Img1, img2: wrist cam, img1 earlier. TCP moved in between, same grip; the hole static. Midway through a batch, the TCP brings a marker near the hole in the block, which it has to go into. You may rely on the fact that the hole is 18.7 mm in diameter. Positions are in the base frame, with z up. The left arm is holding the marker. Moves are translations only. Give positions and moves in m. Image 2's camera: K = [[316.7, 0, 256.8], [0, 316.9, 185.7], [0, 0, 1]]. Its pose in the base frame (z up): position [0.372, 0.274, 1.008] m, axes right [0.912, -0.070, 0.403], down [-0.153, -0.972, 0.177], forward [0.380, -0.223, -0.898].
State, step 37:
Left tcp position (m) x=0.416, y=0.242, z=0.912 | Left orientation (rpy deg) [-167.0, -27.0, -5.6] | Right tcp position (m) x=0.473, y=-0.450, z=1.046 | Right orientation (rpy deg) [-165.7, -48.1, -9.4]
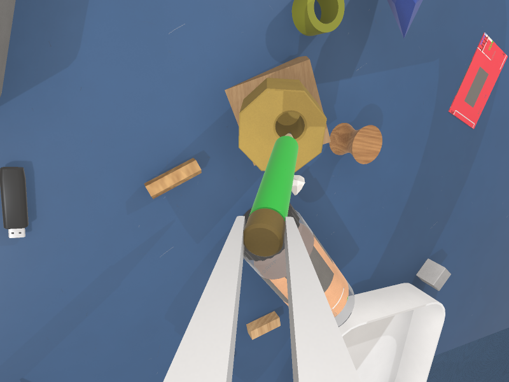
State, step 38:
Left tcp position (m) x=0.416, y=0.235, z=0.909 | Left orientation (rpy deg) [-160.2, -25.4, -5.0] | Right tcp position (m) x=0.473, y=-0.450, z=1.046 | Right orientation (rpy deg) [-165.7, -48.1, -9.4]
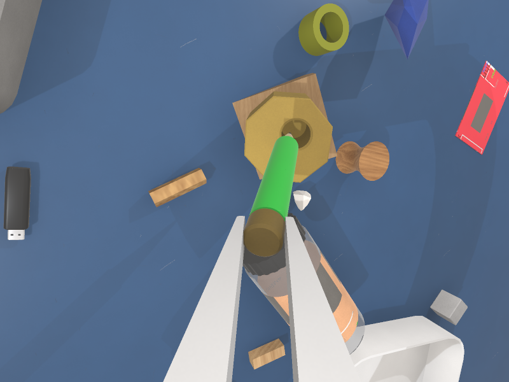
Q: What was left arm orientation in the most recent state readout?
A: [-160.2, -25.4, -5.0]
